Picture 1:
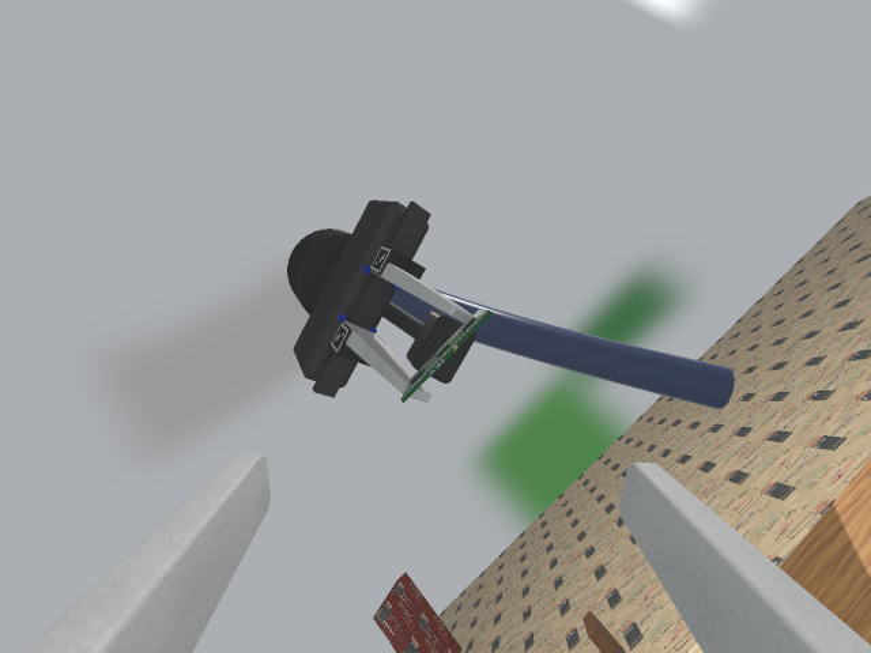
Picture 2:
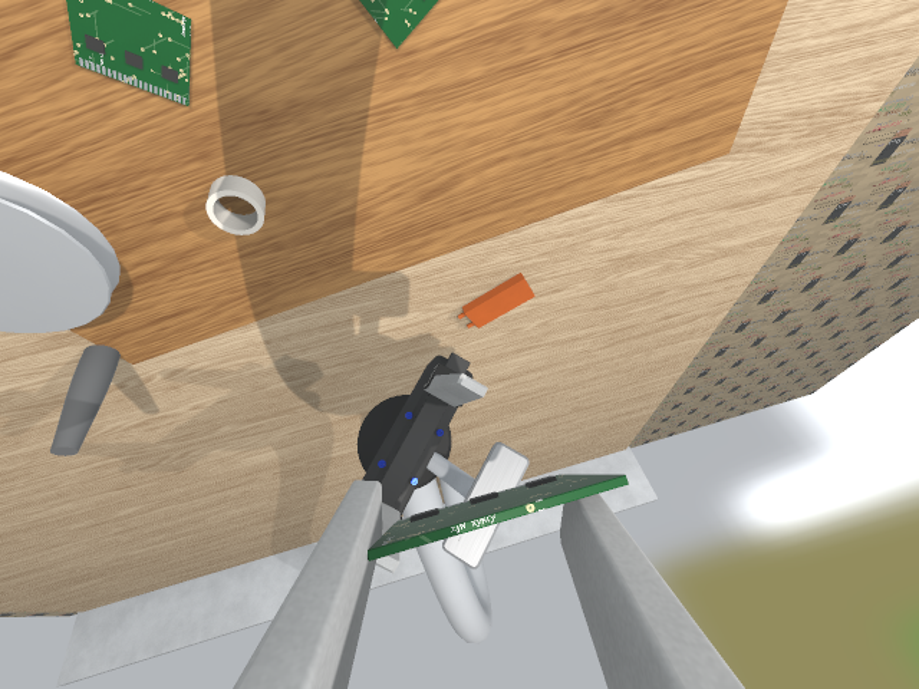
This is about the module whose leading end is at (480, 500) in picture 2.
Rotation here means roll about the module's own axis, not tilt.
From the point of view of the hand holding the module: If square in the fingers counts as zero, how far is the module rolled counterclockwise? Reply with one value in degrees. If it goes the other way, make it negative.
16.0
